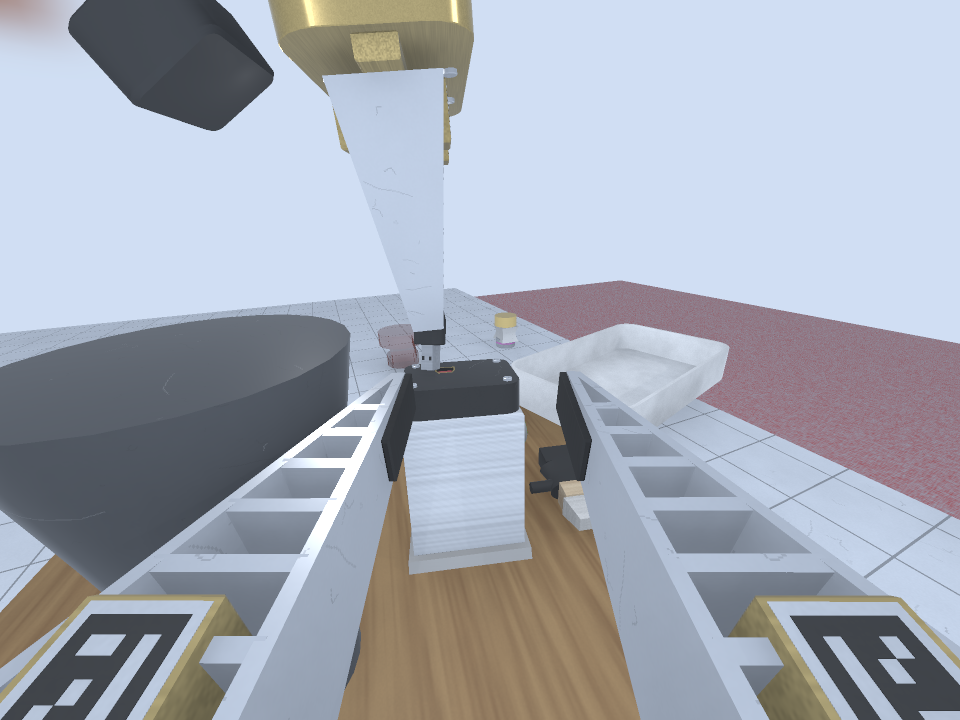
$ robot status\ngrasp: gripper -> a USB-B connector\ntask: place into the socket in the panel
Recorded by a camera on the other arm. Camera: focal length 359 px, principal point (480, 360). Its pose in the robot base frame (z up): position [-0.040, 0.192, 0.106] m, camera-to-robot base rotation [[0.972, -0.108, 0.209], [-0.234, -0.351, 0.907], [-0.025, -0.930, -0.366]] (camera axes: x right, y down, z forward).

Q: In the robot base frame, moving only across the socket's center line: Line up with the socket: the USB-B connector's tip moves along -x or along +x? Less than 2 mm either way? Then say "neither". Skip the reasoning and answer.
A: +x
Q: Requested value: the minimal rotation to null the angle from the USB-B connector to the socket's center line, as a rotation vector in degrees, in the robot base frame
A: [10, -6, 0]
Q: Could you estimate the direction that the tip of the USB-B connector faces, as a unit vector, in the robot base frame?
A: [-0.11, -0.26, -0.96]
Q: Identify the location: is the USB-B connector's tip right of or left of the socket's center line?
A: left
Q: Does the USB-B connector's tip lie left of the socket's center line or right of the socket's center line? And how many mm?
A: 7.4 mm left
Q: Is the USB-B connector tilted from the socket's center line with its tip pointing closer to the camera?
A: yes
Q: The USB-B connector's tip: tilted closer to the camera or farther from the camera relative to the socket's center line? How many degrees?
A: 10 degrees closer
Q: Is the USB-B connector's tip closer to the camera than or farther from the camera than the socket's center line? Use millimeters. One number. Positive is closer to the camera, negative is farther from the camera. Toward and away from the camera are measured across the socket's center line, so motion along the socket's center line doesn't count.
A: 0.6
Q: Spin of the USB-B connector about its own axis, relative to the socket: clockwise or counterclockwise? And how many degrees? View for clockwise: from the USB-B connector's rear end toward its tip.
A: Can't tell exactly from this view: somewhere between 44 degrees clockwise and 15 degrees clockwise. I'd look again from closer, or from another side.
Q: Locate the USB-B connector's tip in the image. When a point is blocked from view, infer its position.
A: (429, 369)
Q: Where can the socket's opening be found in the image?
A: (445, 370)
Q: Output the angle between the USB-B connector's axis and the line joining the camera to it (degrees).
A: 83
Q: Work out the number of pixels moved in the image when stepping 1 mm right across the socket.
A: 2.1
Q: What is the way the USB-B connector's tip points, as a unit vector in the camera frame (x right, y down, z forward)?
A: [-0.03, 1.00, 0.09]
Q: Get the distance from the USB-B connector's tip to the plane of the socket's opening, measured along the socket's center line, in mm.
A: 1.1
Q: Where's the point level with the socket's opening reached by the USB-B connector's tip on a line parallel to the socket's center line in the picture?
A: (429, 371)
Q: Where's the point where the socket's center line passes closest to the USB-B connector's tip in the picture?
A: (444, 367)
